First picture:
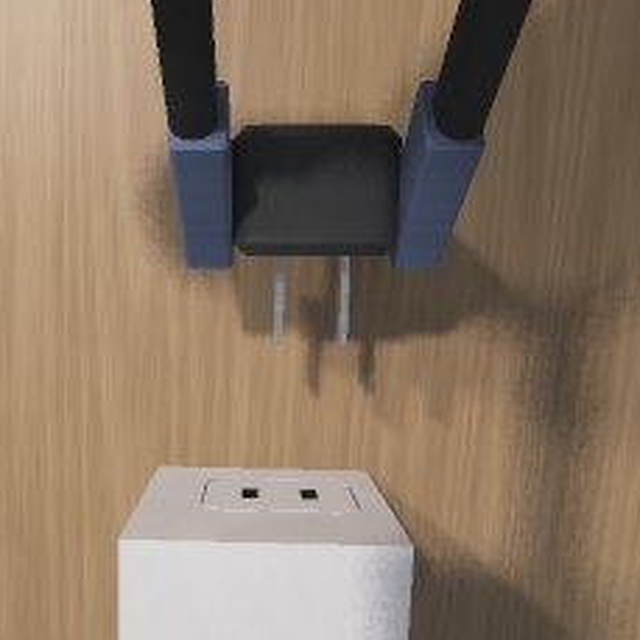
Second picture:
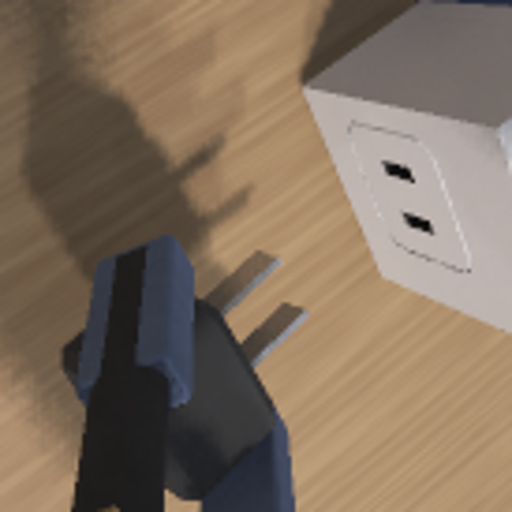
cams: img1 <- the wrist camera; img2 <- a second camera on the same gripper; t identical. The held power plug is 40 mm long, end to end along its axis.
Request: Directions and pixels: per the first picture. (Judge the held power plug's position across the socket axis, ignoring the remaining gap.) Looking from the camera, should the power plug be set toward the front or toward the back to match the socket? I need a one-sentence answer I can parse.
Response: It should be set toward the back.

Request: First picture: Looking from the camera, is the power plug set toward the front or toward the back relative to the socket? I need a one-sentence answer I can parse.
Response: It is set toward the front.

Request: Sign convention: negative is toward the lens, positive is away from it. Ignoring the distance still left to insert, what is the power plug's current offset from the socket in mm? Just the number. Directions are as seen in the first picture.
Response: -3.6

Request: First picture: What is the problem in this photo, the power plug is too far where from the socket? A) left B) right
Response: B

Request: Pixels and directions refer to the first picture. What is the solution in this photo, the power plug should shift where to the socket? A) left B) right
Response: A

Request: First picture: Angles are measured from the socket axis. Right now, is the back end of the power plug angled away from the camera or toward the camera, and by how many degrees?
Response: Toward the camera, 6 degrees
